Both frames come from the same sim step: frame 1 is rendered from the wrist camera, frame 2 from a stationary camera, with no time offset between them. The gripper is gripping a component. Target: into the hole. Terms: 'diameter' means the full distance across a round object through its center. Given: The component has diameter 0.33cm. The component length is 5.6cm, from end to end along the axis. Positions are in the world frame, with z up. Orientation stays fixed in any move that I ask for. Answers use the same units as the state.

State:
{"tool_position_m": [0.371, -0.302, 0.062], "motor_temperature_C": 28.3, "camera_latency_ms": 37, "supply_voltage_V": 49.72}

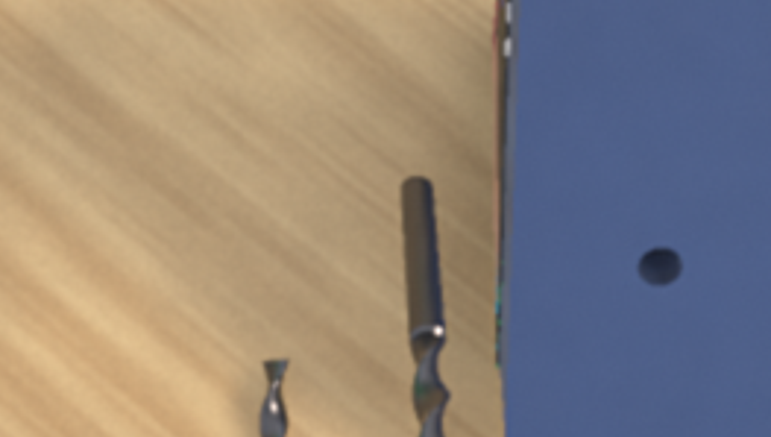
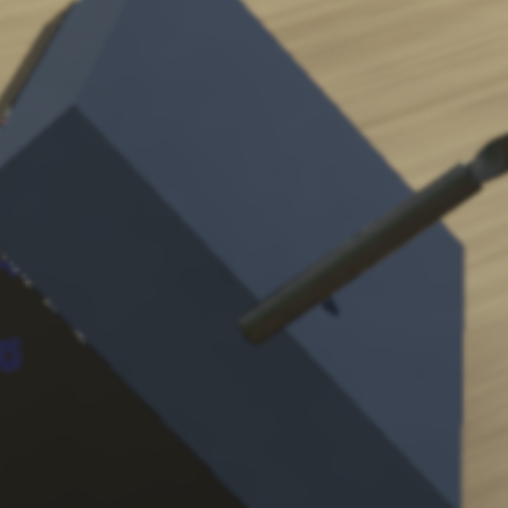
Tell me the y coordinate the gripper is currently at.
-0.302 m
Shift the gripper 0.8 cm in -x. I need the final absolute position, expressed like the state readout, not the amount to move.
[0.363, -0.302, 0.062]
